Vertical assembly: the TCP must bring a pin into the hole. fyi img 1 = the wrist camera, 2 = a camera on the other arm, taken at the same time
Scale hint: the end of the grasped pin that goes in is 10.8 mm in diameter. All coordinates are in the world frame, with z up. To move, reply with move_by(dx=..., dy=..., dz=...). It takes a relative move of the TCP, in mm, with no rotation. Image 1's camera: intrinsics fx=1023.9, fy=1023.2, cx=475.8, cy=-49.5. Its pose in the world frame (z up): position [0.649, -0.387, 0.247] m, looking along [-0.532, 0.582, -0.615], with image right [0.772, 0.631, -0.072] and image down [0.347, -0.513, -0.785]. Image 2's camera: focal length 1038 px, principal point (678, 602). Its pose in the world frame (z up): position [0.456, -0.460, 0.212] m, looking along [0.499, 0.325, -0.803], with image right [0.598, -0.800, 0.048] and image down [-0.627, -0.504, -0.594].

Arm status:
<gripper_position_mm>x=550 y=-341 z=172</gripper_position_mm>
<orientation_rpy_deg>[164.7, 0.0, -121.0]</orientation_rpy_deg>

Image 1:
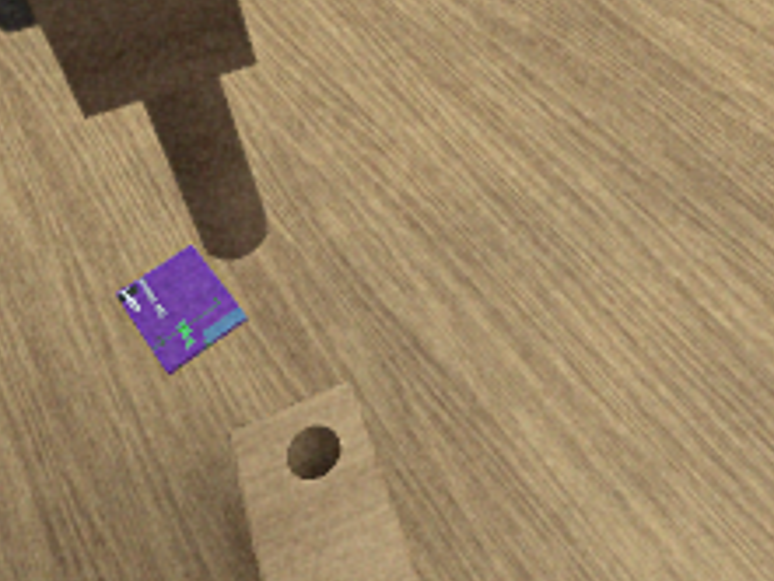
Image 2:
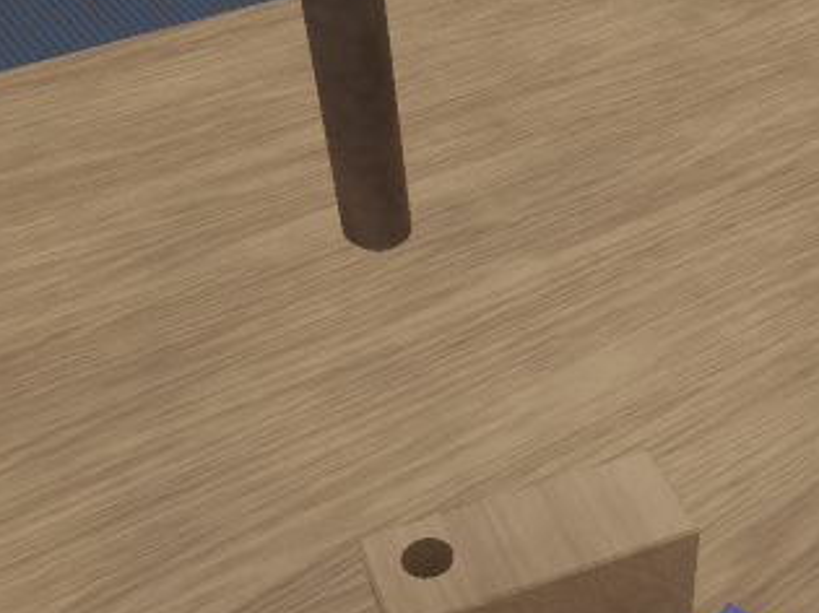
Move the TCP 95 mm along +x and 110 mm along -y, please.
move_by(dx=95, dy=-110, dz=0)
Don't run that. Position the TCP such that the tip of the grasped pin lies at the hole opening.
move_by(dx=-4, dy=2, dz=-80)
